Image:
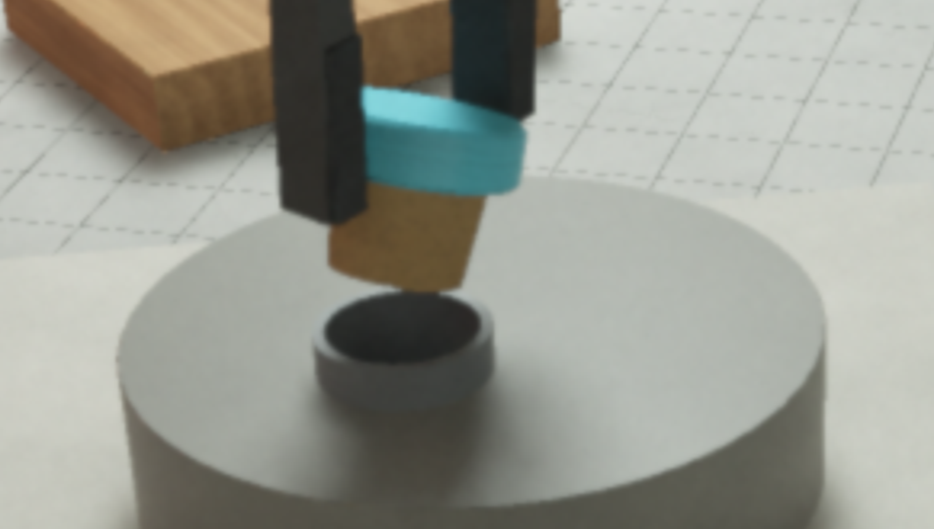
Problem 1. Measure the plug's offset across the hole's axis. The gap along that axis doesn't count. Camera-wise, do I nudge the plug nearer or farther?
nearer
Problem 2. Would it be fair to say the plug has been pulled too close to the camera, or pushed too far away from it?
pushed
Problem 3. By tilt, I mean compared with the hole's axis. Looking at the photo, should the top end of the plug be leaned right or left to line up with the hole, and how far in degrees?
Left, 13°
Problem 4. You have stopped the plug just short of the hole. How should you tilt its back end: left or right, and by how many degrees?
Left, 13°
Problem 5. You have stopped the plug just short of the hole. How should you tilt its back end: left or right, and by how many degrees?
Left, 13°
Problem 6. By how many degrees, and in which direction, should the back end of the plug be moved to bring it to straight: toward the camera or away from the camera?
15°, toward the camera
